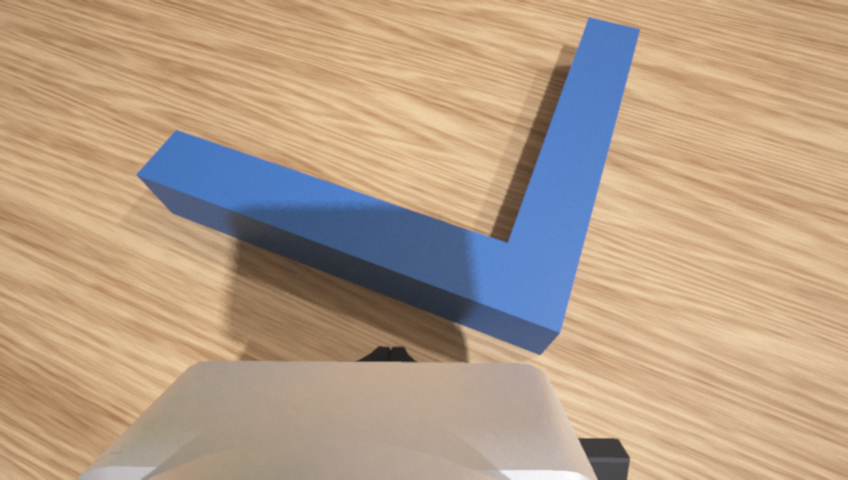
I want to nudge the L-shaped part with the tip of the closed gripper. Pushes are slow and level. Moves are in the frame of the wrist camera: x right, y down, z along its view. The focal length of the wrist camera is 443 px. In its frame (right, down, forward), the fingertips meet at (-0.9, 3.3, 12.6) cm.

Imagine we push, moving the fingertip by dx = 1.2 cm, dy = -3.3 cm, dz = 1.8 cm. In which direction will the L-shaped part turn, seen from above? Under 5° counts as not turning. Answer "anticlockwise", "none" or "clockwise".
none
